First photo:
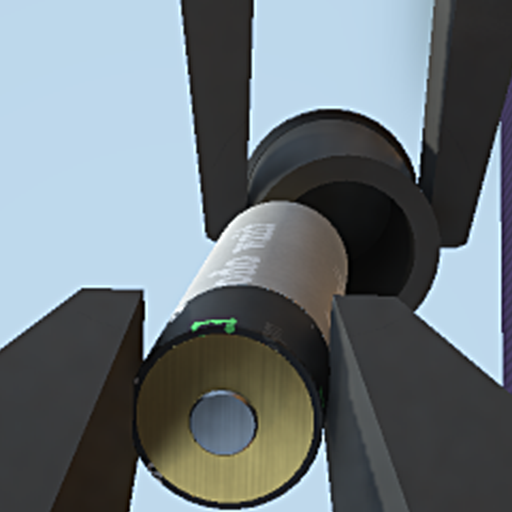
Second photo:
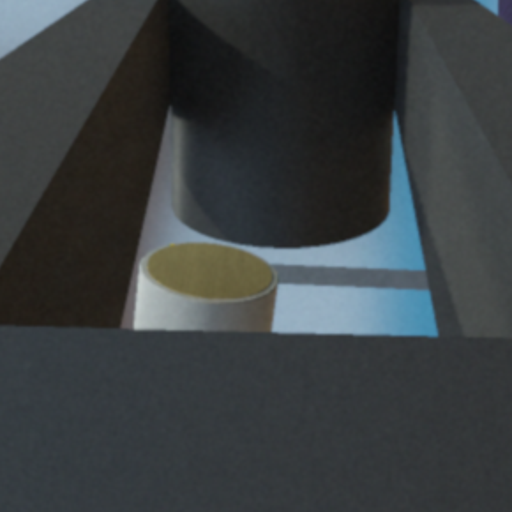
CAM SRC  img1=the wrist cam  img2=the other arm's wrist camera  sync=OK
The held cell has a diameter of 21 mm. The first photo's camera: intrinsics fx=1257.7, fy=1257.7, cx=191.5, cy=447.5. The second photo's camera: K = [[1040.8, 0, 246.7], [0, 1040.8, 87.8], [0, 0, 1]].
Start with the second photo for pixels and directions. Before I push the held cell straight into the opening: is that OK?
Not yet. Tilt the held cell's back end 6.2° to the right, pivoting on its tip. Shift the held cell 10 mm to the right. Then guide it straight in.
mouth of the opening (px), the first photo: (342, 253)
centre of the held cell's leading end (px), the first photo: (280, 267)
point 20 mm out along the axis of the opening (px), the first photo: (351, 285)
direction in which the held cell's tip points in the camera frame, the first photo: [0.15, -0.36, 0.92]
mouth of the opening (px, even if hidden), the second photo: (280, 202)
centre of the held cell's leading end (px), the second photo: (209, 268)
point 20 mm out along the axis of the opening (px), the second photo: (278, 325)
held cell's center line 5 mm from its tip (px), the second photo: (206, 299)
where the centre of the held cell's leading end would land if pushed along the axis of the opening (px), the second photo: (209, 201)
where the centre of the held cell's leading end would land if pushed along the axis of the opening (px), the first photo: (278, 251)
